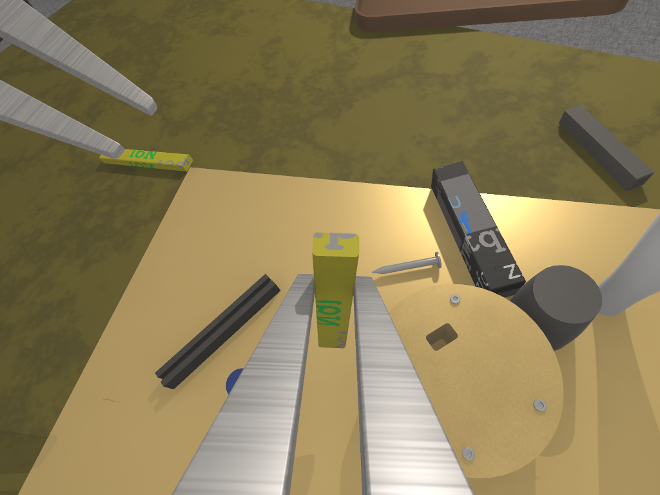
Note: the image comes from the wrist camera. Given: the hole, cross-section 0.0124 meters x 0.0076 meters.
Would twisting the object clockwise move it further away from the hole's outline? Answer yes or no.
Yes
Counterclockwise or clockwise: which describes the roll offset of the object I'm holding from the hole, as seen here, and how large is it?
Clockwise, 31°.
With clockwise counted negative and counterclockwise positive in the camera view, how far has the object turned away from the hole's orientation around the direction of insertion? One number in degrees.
-31°
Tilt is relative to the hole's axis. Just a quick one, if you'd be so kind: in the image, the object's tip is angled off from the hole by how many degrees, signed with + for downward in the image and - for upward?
+3°
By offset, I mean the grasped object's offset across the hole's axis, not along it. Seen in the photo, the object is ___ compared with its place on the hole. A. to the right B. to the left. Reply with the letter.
B
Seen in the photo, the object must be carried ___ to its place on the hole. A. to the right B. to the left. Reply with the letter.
A
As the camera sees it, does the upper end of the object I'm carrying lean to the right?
Yes
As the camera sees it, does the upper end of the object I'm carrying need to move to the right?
No
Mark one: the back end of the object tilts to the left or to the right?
right
